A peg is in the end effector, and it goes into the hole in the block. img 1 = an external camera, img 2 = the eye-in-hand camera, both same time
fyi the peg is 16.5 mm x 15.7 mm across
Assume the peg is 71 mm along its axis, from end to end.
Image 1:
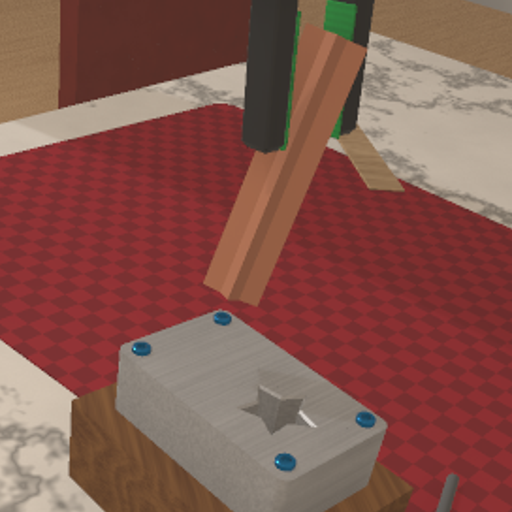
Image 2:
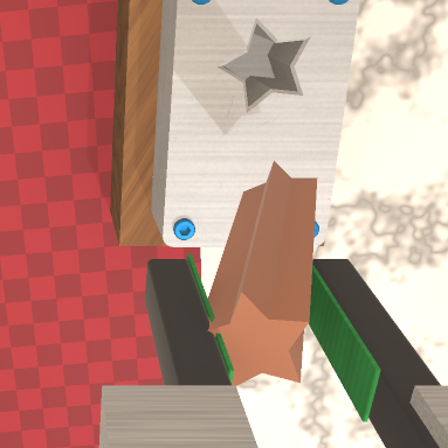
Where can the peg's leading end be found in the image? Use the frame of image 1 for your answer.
[231, 293]
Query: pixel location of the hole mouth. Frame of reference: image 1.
[277, 409]
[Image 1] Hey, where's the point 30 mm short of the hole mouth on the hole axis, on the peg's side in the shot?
[298, 319]
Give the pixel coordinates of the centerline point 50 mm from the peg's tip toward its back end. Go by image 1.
[303, 118]
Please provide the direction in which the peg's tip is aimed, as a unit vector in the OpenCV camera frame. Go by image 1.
[-0.36, 0.84, 0.39]
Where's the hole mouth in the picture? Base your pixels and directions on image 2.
[266, 66]
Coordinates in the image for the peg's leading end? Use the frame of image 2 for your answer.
[282, 195]
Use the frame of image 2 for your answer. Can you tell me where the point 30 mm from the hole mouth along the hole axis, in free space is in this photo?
[307, 88]
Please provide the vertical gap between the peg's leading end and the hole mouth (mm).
24.4 mm
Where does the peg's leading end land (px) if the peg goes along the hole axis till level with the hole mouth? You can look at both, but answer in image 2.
[253, 165]
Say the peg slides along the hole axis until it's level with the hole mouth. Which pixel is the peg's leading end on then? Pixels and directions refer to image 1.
[219, 363]
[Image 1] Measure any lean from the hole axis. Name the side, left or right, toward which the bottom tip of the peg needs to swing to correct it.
right
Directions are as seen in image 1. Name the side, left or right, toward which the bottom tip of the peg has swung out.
left
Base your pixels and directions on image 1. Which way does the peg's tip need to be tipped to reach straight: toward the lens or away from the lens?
Away from the lens, by 16.1°.
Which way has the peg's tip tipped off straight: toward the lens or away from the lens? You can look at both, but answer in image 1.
Toward the lens, by 16.1°.
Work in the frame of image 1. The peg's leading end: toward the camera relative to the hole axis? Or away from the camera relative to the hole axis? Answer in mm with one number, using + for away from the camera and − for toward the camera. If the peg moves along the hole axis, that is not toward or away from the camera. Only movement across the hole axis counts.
17.0
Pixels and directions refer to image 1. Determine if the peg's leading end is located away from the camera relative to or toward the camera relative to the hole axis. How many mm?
Away, 17.0 mm
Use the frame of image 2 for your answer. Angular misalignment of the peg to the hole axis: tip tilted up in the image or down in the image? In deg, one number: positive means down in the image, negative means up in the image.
-0.7
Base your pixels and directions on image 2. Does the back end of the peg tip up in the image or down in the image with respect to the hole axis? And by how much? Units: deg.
Down, 0.7°
